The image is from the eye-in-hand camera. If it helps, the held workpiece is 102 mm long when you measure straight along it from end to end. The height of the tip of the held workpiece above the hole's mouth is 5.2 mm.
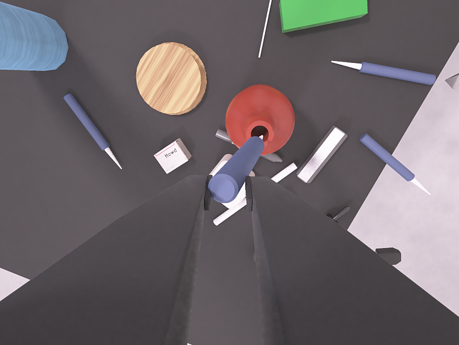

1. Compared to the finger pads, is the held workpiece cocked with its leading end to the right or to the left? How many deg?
Right, 13°
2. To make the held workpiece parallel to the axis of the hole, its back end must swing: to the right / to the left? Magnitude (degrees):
Right, 8°
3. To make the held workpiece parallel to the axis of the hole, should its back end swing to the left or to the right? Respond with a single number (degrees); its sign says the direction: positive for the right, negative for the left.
+8
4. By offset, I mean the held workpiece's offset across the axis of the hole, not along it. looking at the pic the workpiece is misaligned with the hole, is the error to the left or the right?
to the right
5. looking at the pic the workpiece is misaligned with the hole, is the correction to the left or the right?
to the left
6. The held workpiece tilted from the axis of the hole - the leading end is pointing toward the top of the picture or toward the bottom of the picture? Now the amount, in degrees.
0°
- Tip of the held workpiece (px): (262, 136)
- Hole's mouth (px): (259, 134)
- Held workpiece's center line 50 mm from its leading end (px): (249, 153)
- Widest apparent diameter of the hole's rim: 18 px
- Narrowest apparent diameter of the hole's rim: 18 px
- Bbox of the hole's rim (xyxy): [250, 125, 268, 143]
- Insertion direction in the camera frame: [0.10, -0.29, 0.95]
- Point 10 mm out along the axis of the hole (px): (259, 137)
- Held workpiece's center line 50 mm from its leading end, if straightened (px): (263, 154)
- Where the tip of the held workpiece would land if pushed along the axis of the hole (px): (262, 134)
